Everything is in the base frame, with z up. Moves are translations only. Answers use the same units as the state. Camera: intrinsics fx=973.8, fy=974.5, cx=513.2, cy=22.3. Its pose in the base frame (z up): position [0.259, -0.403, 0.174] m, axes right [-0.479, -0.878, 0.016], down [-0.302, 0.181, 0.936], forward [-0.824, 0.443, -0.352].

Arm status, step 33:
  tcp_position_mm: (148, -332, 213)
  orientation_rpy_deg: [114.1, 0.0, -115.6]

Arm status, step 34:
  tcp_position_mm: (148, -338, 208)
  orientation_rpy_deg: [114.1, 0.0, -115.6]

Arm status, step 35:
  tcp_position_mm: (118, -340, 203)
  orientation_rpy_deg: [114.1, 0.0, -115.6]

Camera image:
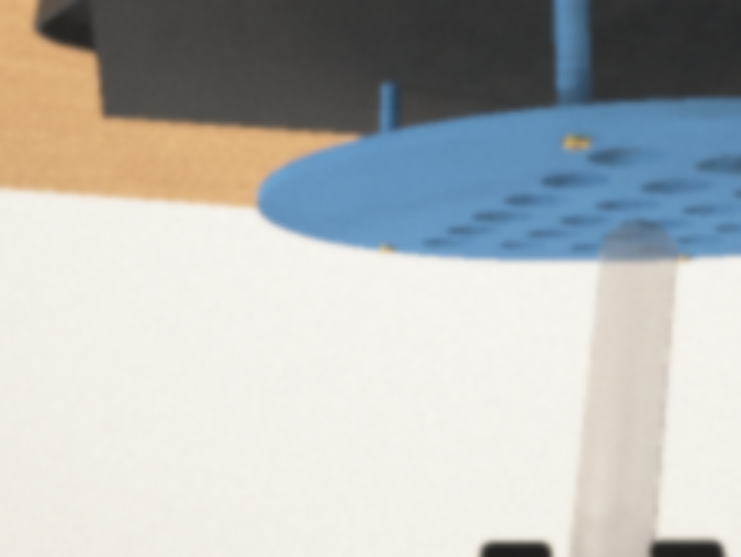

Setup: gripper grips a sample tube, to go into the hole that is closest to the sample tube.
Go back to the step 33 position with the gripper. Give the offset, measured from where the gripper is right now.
(30, 8, 10)

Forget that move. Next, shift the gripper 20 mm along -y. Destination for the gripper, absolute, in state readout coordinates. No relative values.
(118, -360, 203)
